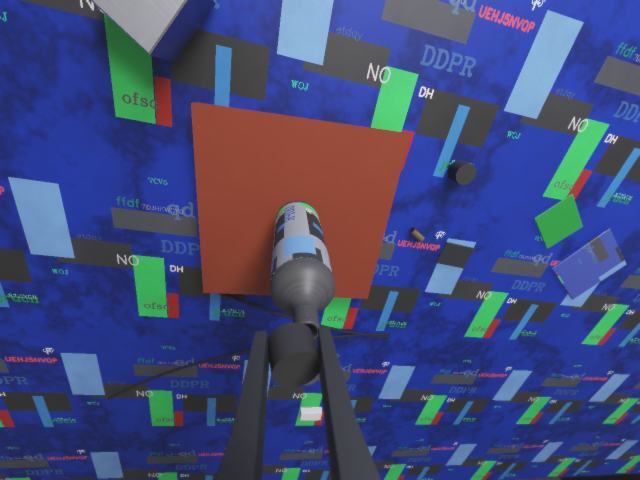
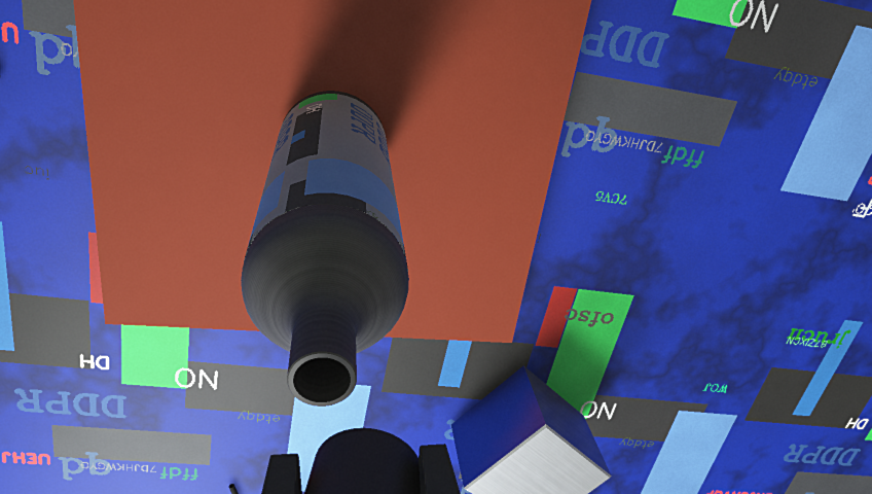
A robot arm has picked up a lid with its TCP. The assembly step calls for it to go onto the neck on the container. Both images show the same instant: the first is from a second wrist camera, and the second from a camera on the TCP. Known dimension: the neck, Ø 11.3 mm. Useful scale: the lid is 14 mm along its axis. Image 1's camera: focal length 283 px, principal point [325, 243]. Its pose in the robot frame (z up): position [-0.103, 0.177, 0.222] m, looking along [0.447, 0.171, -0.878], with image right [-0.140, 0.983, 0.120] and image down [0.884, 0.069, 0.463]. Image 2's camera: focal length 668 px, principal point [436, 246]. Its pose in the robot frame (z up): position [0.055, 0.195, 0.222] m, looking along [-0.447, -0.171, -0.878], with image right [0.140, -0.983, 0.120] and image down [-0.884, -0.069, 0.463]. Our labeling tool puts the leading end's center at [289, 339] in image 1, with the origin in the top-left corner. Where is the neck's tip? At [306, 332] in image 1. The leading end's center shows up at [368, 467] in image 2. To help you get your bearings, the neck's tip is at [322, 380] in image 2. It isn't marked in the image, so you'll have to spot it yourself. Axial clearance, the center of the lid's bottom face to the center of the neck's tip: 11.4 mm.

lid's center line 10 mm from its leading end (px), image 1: [295, 361]
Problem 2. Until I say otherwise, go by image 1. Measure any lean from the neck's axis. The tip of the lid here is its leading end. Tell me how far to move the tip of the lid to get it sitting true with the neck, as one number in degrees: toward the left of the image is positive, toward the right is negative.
-10°
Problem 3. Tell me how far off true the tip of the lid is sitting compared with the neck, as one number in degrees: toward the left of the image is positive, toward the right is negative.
10°
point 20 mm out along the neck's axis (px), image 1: [310, 373]
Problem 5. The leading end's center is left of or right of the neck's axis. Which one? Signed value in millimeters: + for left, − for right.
6.8
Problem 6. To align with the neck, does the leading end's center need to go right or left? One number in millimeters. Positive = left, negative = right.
-6.8
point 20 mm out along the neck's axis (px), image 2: [317, 473]
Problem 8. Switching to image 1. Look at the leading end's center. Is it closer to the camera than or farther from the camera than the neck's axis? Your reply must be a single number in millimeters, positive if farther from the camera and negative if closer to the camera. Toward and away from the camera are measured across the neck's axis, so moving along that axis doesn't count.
-8.6
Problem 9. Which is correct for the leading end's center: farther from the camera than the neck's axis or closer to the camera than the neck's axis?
closer
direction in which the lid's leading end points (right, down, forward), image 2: [0.06, -0.45, 0.89]
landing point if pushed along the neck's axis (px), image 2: [366, 417]
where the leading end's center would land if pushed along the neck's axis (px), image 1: [289, 317]
